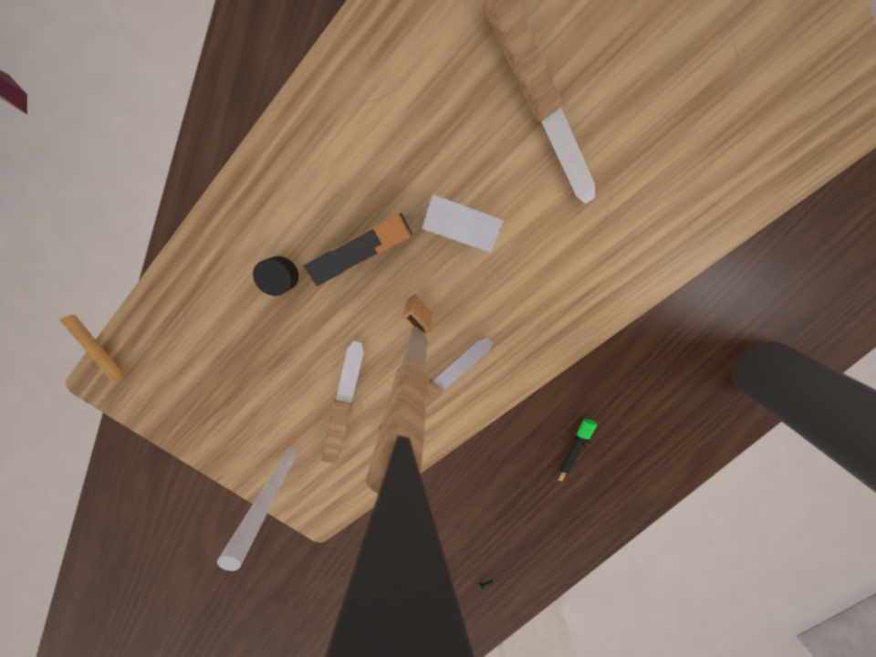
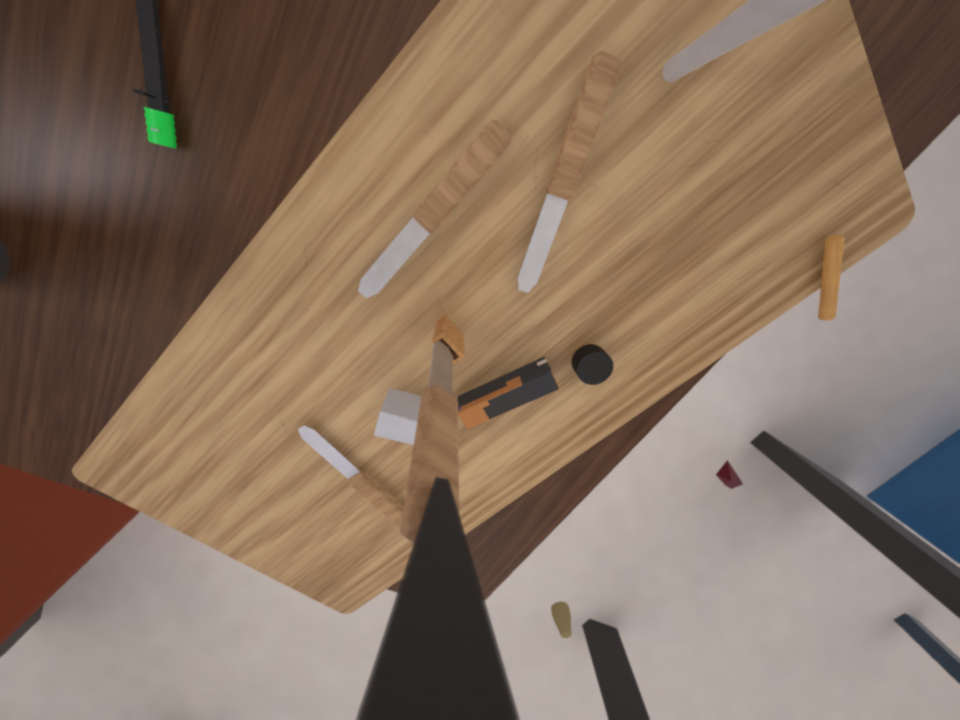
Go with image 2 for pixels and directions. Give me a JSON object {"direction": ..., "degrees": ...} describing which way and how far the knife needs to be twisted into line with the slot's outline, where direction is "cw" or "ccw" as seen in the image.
{"direction": "cw", "degrees": 7}
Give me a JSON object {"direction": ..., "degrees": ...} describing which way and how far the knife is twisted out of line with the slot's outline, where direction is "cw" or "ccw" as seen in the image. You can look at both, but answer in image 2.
{"direction": "ccw", "degrees": 7}
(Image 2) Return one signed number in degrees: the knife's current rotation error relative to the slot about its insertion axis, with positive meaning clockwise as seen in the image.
-7
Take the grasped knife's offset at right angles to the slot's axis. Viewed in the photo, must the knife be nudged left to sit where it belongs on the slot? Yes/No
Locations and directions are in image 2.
No
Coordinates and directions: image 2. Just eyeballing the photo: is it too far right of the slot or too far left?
It's too far left.
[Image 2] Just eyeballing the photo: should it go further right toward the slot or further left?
It should go further right.
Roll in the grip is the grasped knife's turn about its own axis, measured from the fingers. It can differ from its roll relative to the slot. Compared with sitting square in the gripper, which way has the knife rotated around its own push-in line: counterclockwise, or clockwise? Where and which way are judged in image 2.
It has rotated clockwise, by 28 degrees.
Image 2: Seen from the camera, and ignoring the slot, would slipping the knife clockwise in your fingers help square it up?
No
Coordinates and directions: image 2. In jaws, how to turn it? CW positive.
-28°
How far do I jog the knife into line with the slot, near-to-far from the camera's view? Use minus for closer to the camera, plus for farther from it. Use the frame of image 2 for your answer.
+3.3 mm
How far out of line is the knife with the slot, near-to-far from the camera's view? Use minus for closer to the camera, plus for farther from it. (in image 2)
-3.3 mm
